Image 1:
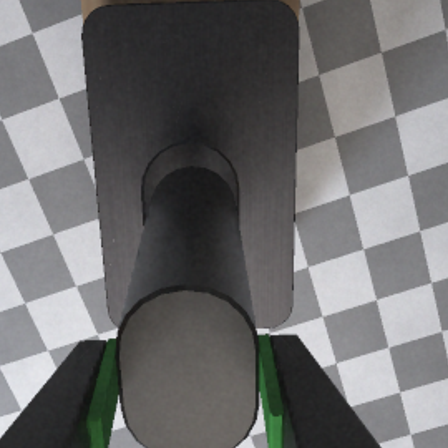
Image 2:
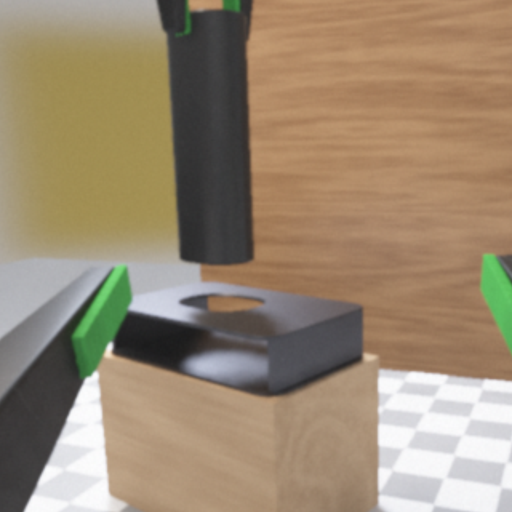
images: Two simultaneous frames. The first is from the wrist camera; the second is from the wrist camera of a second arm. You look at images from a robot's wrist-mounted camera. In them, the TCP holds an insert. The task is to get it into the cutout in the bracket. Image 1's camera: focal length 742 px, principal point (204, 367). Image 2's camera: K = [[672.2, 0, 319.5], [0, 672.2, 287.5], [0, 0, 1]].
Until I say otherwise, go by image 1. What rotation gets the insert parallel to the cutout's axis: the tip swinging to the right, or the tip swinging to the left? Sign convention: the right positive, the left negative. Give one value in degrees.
0
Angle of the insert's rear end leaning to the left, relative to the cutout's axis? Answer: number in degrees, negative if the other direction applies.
0
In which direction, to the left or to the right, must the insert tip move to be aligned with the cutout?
left
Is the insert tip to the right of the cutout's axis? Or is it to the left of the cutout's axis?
right
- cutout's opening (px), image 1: (190, 208)
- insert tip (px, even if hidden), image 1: (193, 226)
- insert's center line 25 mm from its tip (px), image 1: (193, 249)
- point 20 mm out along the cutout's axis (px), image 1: (190, 223)
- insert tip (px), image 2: (216, 259)
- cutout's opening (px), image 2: (221, 301)
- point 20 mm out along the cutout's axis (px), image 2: (219, 260)
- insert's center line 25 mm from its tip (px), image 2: (214, 206)
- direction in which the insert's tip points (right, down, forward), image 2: [0.02, 0.98, 0.20]
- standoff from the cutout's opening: 20.2 mm
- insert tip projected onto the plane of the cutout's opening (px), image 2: (218, 301)
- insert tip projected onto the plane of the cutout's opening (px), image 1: (194, 210)
